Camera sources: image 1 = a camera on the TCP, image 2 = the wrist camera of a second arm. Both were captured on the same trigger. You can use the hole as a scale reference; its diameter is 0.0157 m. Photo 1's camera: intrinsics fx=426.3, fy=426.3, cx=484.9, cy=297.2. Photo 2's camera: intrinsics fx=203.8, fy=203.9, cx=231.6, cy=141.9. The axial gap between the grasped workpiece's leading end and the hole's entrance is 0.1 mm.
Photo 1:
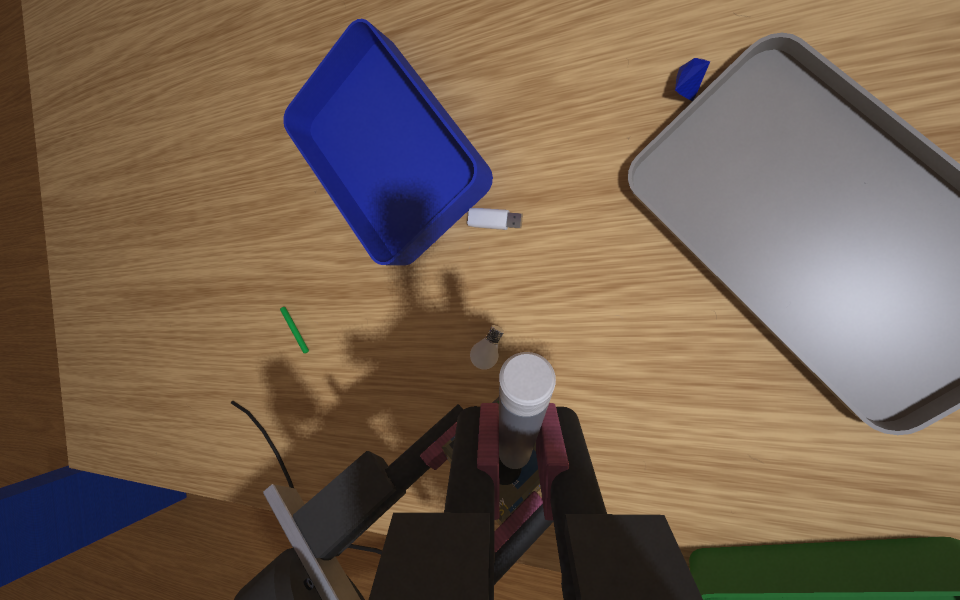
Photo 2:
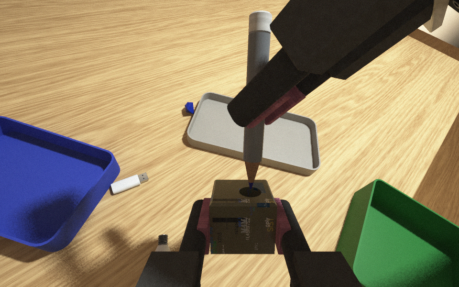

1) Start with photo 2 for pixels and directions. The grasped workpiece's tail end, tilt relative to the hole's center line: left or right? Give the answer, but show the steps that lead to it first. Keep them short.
Leading end at (250, 188)
50 mm back along its center line: (254, 120)
If it were straight, that would be at (252, 120)
The difference has a component of 2.3 px right
At about 1.49 px/mm, that's 2.3 / 1.49 = 1.5 mm
Its tail end leans asin(1.5 / 50) = 2° that way, so its leading end points left
Answer: Right

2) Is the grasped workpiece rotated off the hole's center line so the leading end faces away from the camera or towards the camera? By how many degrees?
0°

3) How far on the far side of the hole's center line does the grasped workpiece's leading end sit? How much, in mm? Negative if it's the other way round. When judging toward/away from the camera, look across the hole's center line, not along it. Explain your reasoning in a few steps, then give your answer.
Leading end at (250, 188), hole at (250, 191)
Gap along the axis ≈ 0.1 mm
Pushed straight in, it lands at (250, 188)
Its miss has a component of 2.9 px away from the camera
Scale that way ≈ 0.64 px/mm
Offset = 2.9 / 0.64 = 4.5 mm
Answer: 4.5
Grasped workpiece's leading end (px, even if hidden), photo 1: (512, 461)
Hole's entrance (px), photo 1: (504, 467)
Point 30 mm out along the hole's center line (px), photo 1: (504, 452)
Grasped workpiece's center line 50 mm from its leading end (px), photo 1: (517, 437)
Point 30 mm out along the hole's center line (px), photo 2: (251, 151)
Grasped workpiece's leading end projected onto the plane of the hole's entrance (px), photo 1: (512, 461)
